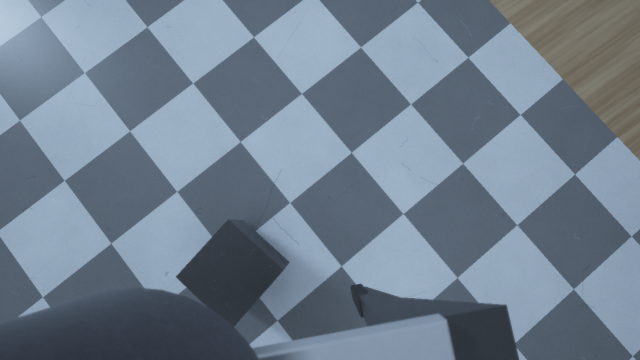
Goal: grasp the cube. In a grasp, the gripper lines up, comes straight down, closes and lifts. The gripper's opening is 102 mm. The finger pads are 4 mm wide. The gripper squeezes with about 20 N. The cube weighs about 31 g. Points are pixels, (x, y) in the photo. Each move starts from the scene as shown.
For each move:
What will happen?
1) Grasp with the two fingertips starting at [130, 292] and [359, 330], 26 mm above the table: It slips out as the fingers close.
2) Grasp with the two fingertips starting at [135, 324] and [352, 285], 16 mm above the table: It slips out as the fingers close.
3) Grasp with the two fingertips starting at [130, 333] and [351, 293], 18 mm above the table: It slips out as the fingers close.
